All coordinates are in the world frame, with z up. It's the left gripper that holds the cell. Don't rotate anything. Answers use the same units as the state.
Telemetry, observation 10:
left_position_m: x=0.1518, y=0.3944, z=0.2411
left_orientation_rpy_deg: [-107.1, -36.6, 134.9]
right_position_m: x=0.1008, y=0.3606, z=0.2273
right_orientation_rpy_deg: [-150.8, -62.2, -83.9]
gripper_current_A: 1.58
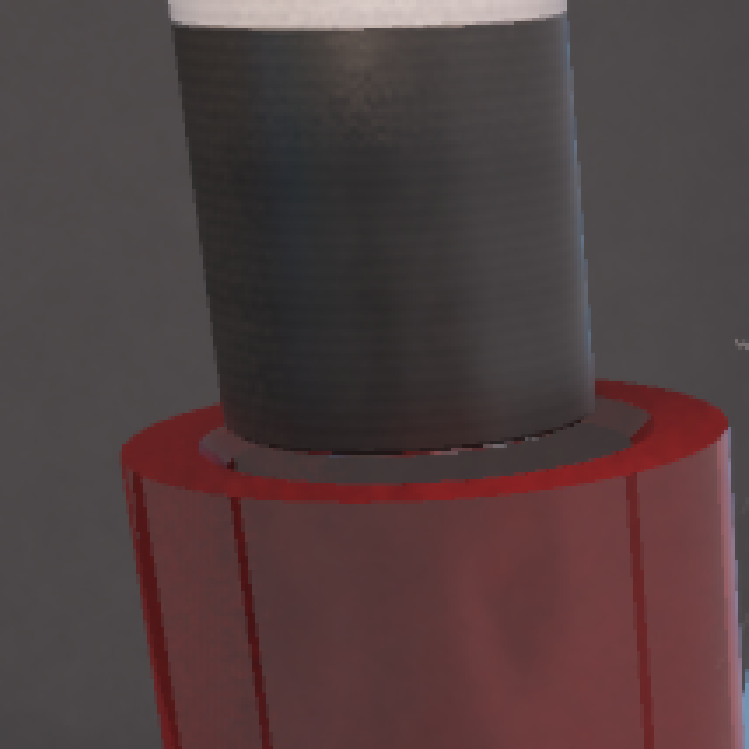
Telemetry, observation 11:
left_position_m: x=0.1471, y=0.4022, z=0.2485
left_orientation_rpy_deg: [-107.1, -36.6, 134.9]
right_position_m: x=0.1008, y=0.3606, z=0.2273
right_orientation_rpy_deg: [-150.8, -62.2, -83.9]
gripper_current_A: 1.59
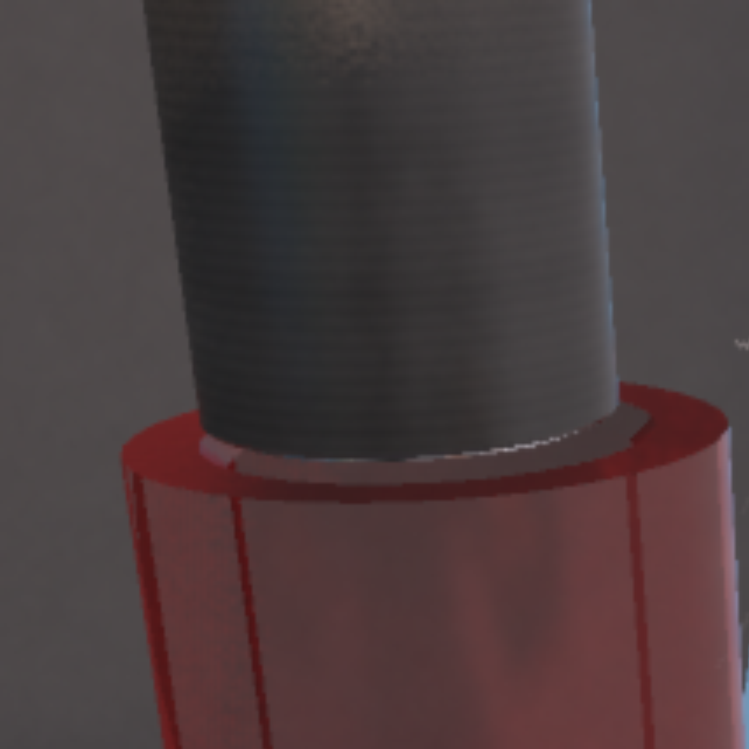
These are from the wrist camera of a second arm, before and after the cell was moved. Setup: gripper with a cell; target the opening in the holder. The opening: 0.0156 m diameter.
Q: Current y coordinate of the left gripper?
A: 0.4022 m

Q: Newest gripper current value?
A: 1.59 A
